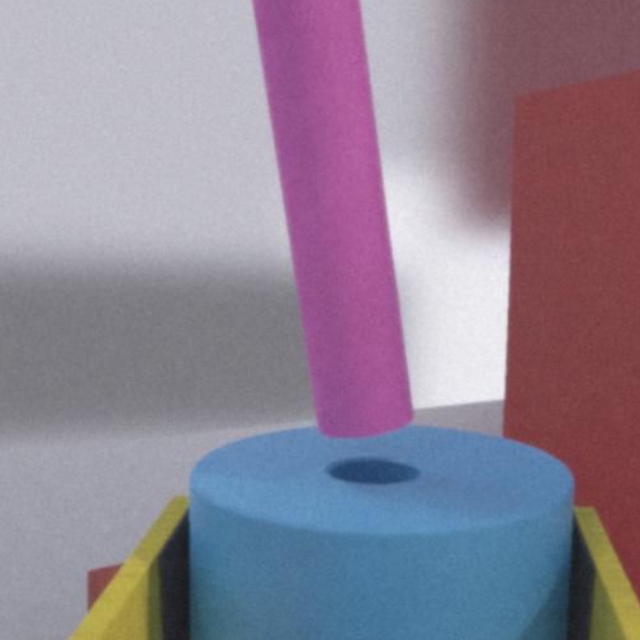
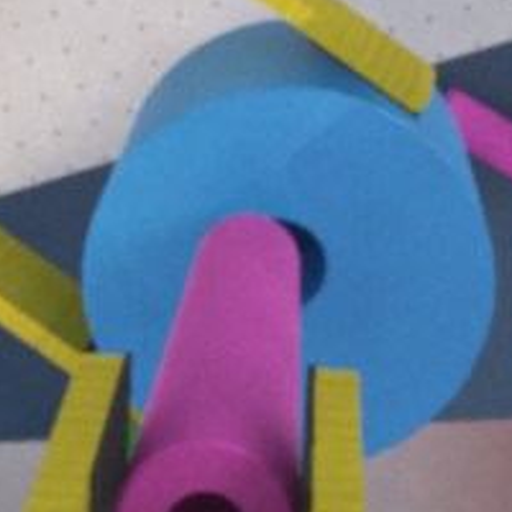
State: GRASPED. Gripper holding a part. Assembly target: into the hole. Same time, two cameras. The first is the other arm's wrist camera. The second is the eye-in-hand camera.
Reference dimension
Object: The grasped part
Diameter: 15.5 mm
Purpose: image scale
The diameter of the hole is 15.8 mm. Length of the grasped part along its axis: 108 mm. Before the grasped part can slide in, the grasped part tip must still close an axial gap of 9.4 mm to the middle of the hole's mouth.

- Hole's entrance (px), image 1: x=374, y=469
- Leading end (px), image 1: x=366, y=422
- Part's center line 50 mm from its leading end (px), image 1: x=320, y=103
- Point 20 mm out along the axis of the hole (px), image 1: x=377, y=352
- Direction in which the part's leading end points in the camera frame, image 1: [0.12, 0.97, 0.19]
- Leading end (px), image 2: x=247, y=264
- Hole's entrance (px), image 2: x=275, y=267
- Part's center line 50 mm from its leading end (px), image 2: x=234, y=351
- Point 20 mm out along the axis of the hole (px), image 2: x=270, y=319
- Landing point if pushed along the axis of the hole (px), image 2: x=250, y=242
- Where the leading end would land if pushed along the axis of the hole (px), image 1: x=365, y=478

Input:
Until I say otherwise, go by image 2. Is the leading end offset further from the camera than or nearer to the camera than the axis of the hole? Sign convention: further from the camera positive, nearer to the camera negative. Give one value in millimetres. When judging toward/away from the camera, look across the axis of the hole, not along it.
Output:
-4

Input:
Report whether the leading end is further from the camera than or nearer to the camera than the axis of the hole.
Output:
Nearer

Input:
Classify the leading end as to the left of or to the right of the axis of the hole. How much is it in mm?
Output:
Left, 4 mm

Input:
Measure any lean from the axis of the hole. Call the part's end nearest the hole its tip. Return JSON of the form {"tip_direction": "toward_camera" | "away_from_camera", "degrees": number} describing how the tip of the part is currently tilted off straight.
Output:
{"tip_direction": "away_from_camera", "degrees": 10}

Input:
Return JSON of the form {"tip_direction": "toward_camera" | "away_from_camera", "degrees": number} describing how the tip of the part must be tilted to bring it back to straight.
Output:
{"tip_direction": "toward_camera", "degrees": 10}

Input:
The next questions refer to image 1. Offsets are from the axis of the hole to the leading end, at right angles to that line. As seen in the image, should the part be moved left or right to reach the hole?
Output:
Right

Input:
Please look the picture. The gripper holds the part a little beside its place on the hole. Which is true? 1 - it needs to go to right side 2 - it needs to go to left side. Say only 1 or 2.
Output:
1
